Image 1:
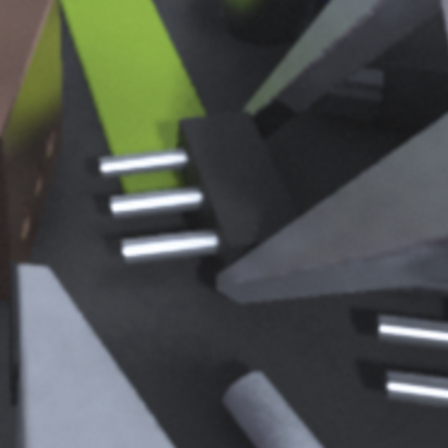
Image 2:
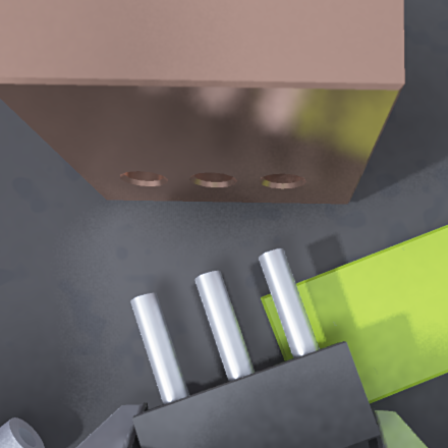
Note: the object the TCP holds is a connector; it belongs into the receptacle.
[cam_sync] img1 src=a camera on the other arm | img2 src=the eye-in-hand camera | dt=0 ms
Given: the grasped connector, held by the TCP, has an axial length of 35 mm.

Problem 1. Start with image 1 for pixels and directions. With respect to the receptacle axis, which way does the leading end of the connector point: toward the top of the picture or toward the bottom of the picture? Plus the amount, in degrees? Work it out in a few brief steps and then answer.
Leading end at (111, 208)
30 mm back along its center line: (249, 192)
If it were straight, that would be at (256, 230)
The difference has a component of 36.8 px toward the top of the picture
At about 4.75 px/mm, that's 36.8 / 4.75 = 7.7 mm
Its rear end leans asin(7.7 / 30) = 15° that way, so its leading end points toward the bottom of the picture
=> down, 15°

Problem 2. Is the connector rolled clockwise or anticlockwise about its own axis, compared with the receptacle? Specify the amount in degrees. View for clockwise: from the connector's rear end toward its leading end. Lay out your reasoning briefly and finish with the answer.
Across its leading end, its midline runs from (98, 161) to (125, 260)
Matched to the receptacle, that would run from (98, 161) to (125, 260)
So it's rolled about 0°
=> 0°

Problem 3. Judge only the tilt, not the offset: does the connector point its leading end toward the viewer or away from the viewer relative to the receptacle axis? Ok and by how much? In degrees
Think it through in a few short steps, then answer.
If it were straight, the connector would be seen about 85° from end-on
It's seen about 98° from end-on
Its rear end leans 98 - 85 = 13° away from the viewer, so its leading end points toward the viewer
=> toward, 13°

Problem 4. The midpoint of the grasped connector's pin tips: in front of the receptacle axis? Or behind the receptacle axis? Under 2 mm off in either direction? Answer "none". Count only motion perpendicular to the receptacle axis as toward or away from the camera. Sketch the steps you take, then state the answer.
Image 1: leading end at (111, 208), receptacle at (38, 177)
Image 2: leading end at (207, 275), receptacle at (213, 180)
Let g be the gap along the axis, d the offset away from image 1's camera, and s the offset downward in image 1
s ≈ 4.2 mm
In image 1 it looks 16.2 mm out along the axis: 0.98 g + 0.18 d = 16.2
In image 2 it looks -0.5 mm across the axis (right is positive): 0.75 d - 0.66 s = -0.5
Solving: g = 16.0 mm, d = 3.0 mm
=> behind
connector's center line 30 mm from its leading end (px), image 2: (262, 437)
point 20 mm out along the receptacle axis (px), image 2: (209, 294)
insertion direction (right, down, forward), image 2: [0.02, -0.99, 0.13]
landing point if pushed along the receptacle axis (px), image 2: (210, 189)
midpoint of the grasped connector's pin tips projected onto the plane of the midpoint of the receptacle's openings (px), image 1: (38, 197)

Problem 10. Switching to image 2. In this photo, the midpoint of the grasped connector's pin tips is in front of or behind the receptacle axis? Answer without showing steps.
behind

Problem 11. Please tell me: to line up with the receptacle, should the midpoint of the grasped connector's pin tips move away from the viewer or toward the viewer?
toward
